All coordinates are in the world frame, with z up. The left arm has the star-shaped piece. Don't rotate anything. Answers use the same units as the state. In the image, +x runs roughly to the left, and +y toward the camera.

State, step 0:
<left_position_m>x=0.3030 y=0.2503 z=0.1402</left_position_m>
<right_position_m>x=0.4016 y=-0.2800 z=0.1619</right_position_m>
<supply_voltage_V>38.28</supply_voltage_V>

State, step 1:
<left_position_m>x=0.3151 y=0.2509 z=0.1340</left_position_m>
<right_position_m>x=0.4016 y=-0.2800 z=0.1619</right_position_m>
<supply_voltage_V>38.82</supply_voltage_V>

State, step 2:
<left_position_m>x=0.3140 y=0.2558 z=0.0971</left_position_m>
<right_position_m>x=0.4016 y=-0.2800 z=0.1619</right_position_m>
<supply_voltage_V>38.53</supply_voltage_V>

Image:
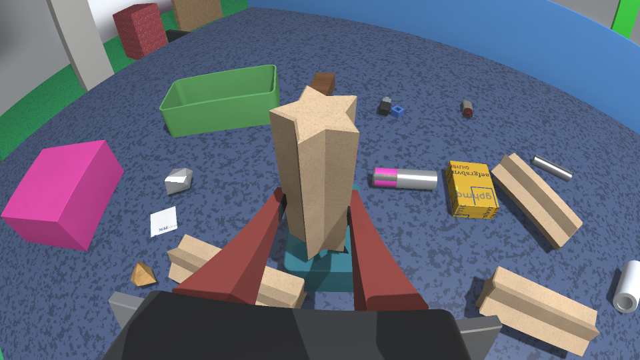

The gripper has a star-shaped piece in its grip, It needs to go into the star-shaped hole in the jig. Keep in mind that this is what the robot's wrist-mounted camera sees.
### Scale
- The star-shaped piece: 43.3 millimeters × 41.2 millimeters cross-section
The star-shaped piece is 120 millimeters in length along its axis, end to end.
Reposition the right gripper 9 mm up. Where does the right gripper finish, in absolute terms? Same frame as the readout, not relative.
x=0.4016 y=-0.2800 z=0.1709
